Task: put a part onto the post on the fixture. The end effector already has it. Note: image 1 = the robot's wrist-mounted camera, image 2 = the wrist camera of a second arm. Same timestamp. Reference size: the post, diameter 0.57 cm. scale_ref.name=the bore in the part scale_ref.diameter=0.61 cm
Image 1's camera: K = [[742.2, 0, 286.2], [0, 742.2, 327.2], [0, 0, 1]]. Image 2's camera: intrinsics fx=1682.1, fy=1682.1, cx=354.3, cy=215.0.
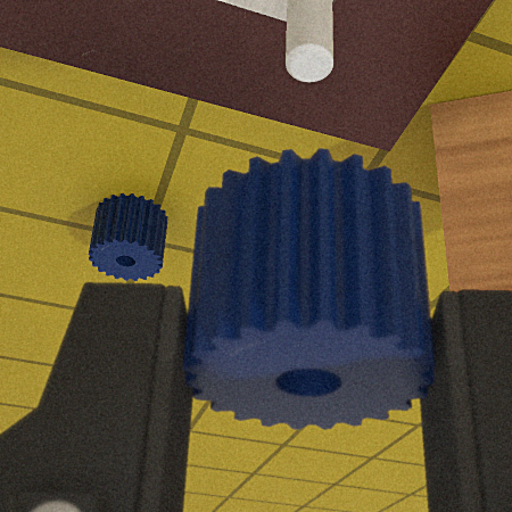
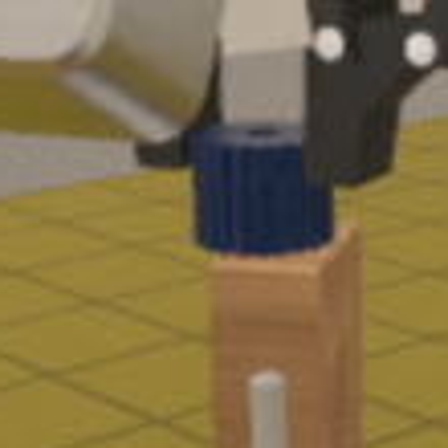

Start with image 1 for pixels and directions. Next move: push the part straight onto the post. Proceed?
Yes. It's lined up and straight, so push it straight on.
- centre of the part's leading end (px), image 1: (309, 226)
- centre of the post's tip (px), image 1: (309, 66)
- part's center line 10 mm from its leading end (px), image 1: (308, 309)
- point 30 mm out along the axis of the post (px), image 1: (308, 278)
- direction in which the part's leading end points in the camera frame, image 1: [0.02, -0.87, 0.49]
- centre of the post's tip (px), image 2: (267, 377)
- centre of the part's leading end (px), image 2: (264, 239)
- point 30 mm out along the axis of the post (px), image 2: (264, 201)
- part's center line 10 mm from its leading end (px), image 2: (263, 180)
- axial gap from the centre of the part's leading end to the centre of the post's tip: 23.6 mm
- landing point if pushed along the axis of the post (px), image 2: (267, 377)
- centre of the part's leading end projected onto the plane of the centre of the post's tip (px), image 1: (309, 66)
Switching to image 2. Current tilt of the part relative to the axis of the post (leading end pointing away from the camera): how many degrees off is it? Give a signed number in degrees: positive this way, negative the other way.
0
